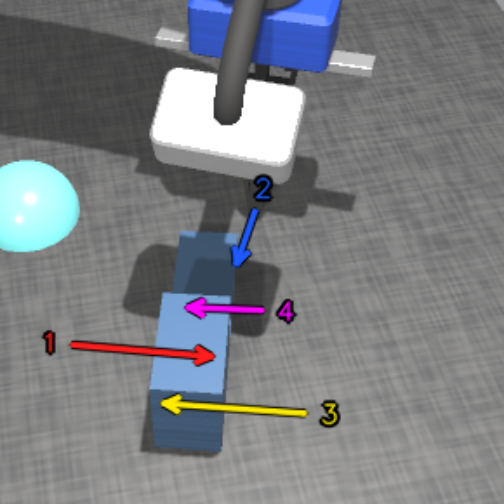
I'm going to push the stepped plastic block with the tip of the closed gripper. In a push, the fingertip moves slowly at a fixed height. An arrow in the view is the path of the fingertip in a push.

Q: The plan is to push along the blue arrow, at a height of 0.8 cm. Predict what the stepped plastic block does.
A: It slides along with almost no turn.
